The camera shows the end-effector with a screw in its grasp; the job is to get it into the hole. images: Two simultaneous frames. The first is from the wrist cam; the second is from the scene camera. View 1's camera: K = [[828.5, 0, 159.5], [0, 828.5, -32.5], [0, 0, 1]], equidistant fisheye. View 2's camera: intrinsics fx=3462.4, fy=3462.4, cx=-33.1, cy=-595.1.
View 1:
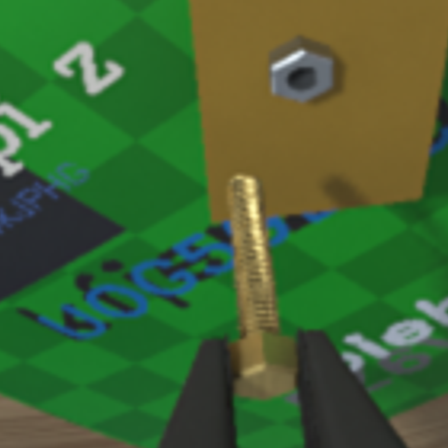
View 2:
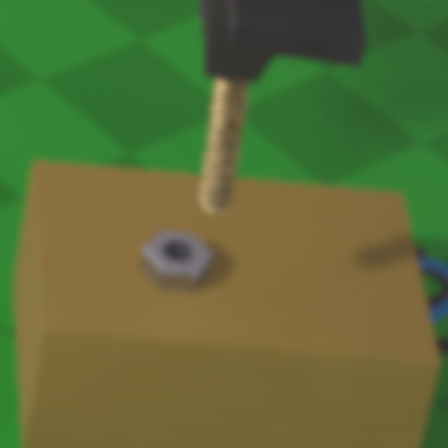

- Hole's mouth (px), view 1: (303, 78)
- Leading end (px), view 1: (245, 185)
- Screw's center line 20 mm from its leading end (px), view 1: (254, 280)
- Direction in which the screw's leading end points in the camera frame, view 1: [0.00, -0.54, 0.84]
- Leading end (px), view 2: (215, 202)
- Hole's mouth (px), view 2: (178, 251)
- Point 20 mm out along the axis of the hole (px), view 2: (194, 165)
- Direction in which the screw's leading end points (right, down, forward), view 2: [-0.08, 0.90, 0.44]
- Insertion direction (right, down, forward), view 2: [-0.13, 0.90, 0.42]
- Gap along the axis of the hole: 22.1 mm
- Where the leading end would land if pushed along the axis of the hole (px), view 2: (196, 298)
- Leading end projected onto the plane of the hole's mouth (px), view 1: (233, 94)

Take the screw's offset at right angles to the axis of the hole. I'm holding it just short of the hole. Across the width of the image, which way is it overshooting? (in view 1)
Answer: To the left.

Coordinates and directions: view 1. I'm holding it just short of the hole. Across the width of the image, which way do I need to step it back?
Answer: To the right.

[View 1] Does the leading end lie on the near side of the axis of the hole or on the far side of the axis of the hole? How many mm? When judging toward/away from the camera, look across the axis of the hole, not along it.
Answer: 1.0 mm to the far side

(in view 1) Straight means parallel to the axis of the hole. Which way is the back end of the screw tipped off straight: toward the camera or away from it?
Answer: The back end is tipped toward the camera.

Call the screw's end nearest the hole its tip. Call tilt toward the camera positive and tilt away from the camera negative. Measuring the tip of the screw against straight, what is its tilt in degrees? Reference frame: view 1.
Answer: -3°
